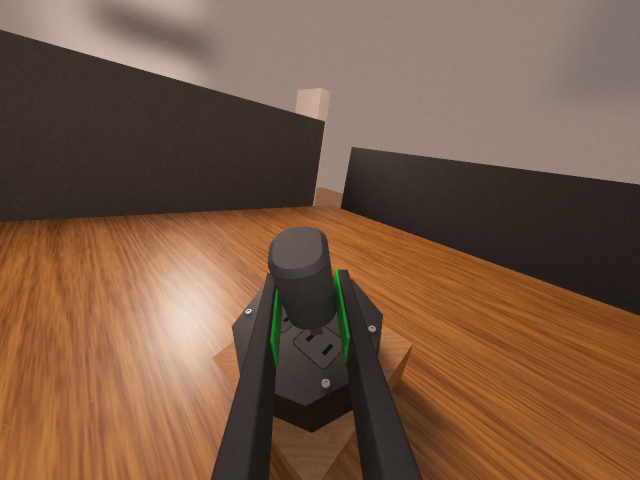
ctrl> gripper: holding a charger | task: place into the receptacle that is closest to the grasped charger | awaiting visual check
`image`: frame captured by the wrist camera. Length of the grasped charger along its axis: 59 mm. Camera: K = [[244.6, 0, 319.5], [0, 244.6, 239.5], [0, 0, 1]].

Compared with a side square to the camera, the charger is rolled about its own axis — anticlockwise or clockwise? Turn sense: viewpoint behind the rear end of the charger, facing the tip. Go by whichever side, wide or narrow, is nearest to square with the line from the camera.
Clockwise
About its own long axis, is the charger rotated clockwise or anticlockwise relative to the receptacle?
Clockwise
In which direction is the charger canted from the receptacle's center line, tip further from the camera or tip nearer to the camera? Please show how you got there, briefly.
If it were straight, the charger would be seen about 38° from end-on
It's seen about 31° from end-on
Its rear end leans 38 - 31 = 7° nearer to the camera, so its tip points further from the camera
Final answer: Further
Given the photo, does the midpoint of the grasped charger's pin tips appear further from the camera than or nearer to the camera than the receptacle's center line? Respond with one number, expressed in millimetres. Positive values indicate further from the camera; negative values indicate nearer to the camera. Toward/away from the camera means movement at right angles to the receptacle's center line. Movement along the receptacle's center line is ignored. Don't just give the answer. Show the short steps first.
Tip at [316, 323], receptacle at [319, 342]
Gap along the axis ≈ 11.8 mm
Pushed straight in, it lands at [318, 336]
Its miss has a component of 6.6 px further from the camera
Scale that way ≈ 1.55 px/mm
Offset = 6.6 / 1.55 = 4.3 mm
Final answer: +4.3
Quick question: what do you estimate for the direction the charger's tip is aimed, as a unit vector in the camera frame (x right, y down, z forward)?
[0.12, 0.74, 0.66]
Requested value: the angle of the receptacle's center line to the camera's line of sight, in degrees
34
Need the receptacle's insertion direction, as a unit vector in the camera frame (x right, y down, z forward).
[0.08, 0.83, 0.56]
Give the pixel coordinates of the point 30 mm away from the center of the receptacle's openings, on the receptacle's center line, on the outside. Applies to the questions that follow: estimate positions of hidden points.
[314, 307]
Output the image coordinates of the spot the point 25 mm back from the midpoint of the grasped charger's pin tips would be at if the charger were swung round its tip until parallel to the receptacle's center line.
[312, 291]
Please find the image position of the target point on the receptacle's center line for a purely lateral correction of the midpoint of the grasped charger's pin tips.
[317, 329]
